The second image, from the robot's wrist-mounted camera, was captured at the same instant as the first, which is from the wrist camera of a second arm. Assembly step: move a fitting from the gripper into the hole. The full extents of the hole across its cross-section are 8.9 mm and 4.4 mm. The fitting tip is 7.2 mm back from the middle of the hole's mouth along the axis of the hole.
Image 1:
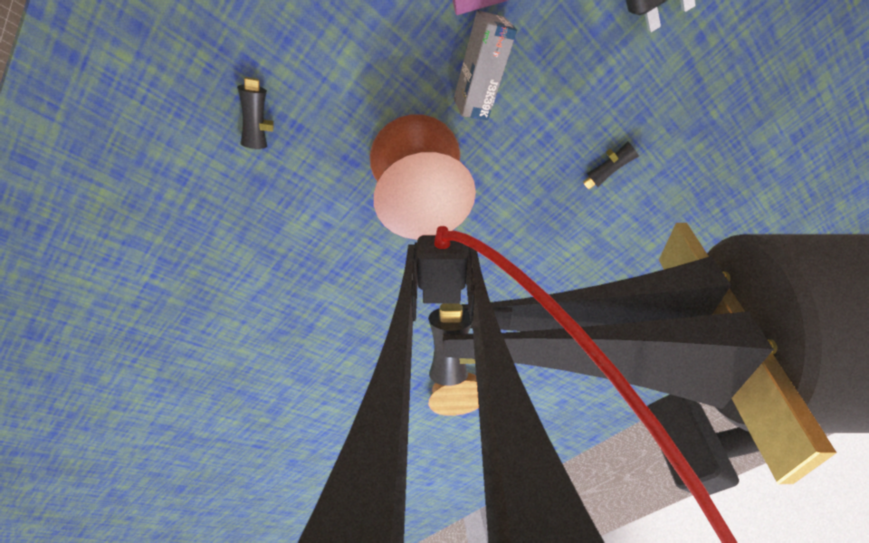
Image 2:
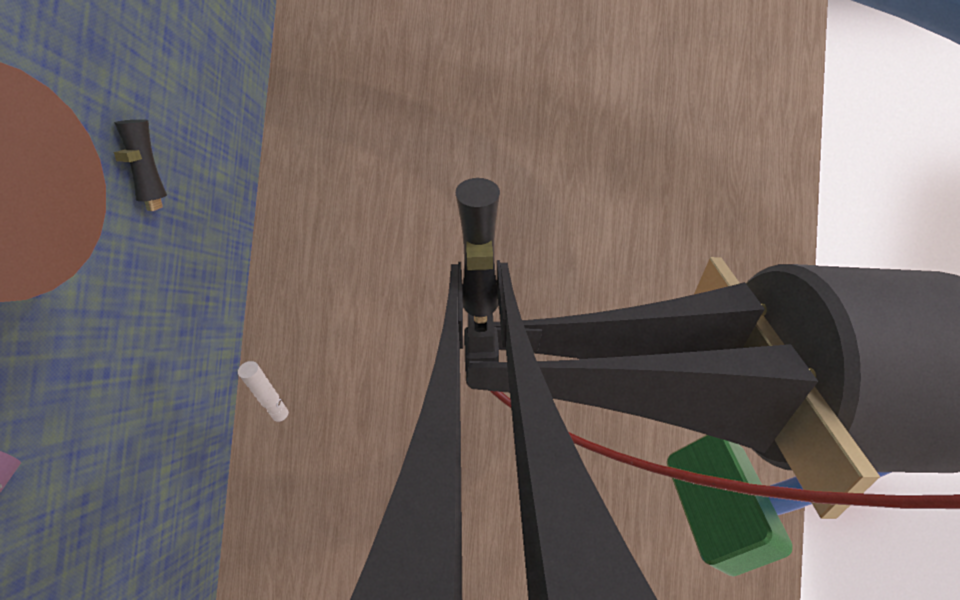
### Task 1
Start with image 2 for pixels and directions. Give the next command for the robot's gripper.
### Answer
Shift the fitting 3.7 mm to the far side. Then slide it straight in.
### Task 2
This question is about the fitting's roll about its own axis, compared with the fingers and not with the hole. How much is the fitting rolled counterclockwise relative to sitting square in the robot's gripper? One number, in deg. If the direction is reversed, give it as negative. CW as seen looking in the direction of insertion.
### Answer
0
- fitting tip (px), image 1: (451, 307)
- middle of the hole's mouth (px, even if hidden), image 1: (441, 294)
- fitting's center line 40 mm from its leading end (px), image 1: (448, 368)
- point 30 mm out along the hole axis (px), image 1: (440, 344)
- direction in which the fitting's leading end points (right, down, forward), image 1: [0.00, -0.72, -0.69]
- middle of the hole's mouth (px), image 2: (480, 323)
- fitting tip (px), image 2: (480, 314)
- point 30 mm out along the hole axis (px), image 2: (479, 249)
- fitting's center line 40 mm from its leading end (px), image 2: (477, 204)
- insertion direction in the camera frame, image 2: [0.02, 0.78, 0.63]
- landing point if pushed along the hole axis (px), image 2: (480, 330)
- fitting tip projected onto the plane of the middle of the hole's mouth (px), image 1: (451, 294)
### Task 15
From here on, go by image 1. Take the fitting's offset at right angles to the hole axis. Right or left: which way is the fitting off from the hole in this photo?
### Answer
It's off to the right.
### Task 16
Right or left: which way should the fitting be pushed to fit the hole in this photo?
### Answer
It should be pushed to the left.
